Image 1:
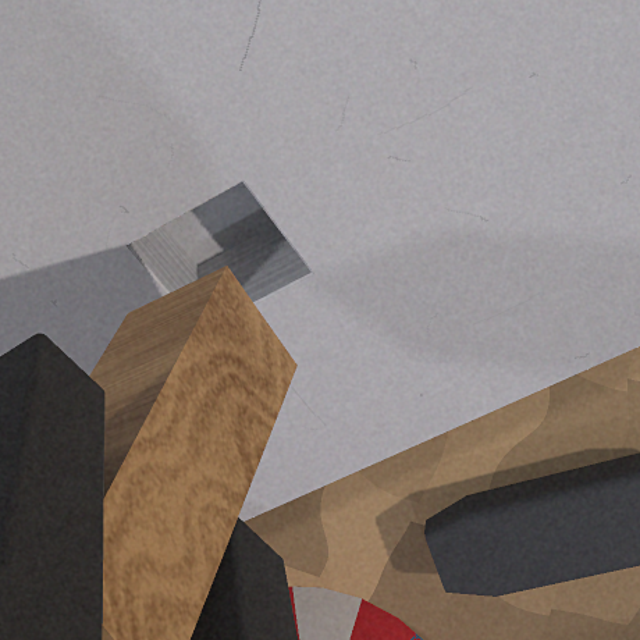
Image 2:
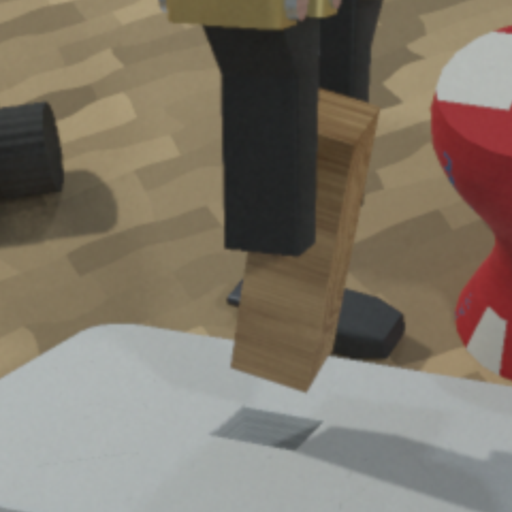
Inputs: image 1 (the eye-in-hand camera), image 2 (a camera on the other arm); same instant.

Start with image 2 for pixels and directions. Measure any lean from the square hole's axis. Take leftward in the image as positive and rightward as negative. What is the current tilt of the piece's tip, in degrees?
6°
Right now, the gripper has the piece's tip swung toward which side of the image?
Left
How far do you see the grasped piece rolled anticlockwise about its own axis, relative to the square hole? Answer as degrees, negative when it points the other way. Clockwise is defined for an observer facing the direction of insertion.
3
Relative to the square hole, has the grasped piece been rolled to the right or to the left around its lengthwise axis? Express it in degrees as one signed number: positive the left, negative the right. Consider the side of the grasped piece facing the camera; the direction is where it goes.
-3
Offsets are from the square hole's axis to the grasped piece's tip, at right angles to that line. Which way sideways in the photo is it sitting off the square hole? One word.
right
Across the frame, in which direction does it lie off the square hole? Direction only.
right
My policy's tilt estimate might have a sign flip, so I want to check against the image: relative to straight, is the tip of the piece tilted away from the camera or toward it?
The tip is tilted away from the camera.
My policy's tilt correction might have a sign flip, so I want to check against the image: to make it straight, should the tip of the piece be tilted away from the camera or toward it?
The tip should be tilted toward the camera.
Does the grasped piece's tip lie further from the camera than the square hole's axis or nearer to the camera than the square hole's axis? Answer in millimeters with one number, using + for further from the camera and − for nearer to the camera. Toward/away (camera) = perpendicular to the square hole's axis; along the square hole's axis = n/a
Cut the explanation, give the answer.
-1
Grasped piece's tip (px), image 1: (211, 338)
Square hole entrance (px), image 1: (221, 260)
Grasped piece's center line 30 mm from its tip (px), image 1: (113, 534)
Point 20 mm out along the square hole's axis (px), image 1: (230, 384)
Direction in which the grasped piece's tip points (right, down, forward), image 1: [0.34, -0.52, 0.79]
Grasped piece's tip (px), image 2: (282, 358)
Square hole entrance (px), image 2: (268, 427)
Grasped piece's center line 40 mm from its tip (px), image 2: (320, 137)
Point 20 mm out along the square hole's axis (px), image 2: (273, 308)
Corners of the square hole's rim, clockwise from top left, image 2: (209, 434), (244, 405), (325, 419), (293, 450)
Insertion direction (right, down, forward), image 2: [-0.05, 0.95, 0.31]
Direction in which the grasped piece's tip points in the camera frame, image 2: [-0.16, 0.80, 0.58]
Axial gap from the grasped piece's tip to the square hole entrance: 12 mm
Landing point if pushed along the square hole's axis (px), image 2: (279, 428)
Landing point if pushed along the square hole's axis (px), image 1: (207, 268)
